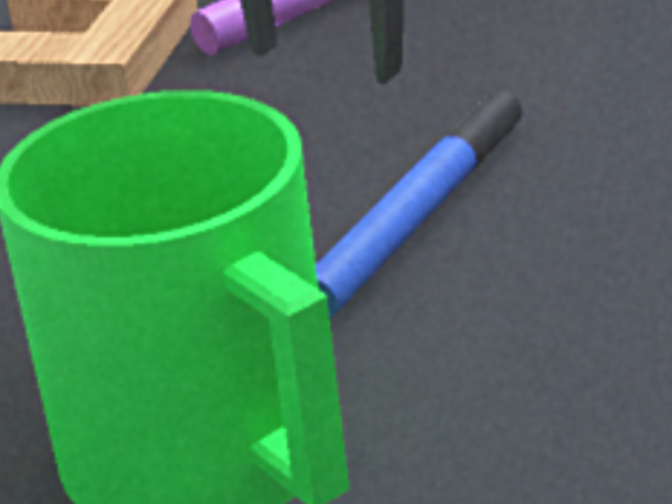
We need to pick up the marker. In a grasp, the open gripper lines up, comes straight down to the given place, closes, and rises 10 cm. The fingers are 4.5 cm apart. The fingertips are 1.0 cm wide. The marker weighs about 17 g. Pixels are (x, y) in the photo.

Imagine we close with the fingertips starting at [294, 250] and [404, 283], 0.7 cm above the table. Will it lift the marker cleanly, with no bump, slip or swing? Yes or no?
Yes
